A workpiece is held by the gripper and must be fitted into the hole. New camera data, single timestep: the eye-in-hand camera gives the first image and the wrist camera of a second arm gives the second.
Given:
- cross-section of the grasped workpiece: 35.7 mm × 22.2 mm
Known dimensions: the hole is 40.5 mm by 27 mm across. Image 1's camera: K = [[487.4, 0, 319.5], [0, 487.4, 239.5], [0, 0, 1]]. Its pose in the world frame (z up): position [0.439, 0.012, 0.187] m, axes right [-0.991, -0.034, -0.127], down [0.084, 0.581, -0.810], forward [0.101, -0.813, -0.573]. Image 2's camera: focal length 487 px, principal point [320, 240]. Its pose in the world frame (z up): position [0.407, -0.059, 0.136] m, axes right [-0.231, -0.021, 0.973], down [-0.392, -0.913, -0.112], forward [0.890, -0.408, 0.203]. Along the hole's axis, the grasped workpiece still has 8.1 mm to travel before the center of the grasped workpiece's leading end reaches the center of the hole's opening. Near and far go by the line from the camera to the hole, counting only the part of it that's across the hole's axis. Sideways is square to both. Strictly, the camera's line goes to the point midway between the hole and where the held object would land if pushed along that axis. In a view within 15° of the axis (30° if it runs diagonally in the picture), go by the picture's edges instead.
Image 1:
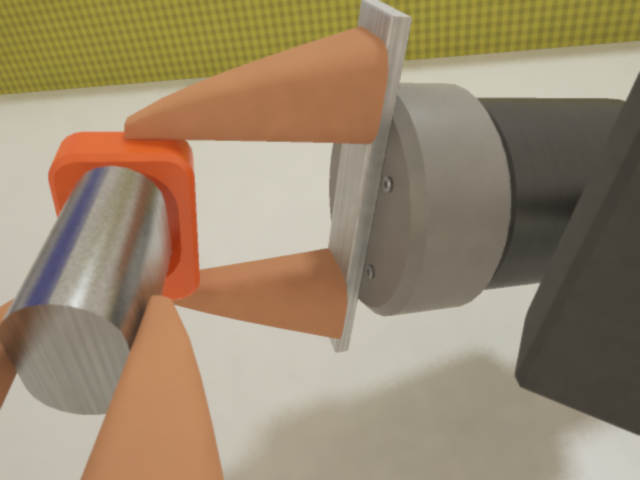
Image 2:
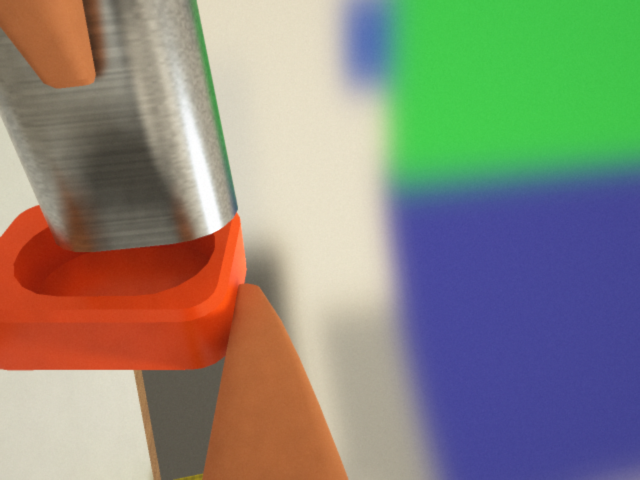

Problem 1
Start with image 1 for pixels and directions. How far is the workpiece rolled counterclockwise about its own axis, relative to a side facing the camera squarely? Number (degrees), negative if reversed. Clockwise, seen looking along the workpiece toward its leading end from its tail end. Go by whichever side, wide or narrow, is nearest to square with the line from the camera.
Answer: 24.4
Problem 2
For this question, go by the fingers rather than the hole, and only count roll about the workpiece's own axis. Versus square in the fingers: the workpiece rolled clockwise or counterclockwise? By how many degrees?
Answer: 1.4° clockwise
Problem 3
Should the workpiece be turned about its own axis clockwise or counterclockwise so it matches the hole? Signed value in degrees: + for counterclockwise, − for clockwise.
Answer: -2.8
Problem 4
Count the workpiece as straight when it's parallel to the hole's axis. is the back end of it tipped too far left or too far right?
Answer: left
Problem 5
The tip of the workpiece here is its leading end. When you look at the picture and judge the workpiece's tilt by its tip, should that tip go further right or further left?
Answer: The tip should go further left.
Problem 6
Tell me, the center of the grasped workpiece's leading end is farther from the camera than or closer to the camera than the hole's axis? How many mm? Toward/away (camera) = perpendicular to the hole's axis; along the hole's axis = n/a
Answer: 8 mm closer
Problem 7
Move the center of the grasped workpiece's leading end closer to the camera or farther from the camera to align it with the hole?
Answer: farther
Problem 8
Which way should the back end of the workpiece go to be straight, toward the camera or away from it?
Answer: Toward the camera, by 7.0°.
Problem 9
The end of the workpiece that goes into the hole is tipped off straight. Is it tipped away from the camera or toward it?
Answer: toward
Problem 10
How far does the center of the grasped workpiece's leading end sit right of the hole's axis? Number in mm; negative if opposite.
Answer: -2
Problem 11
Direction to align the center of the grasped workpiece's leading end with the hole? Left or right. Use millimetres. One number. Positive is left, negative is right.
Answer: -2
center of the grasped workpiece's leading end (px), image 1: [125, 224]
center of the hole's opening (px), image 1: [131, 232]
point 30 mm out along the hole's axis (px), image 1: [122, 302]
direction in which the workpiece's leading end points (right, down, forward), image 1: [-0.08, -0.64, 0.76]
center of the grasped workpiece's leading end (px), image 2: [148, 218]
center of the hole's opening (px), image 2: [117, 249]
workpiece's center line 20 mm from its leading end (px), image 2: [118, 120]
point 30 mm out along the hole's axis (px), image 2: [71, 115]
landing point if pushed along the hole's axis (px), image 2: [157, 249]
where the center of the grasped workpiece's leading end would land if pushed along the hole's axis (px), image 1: [127, 208]
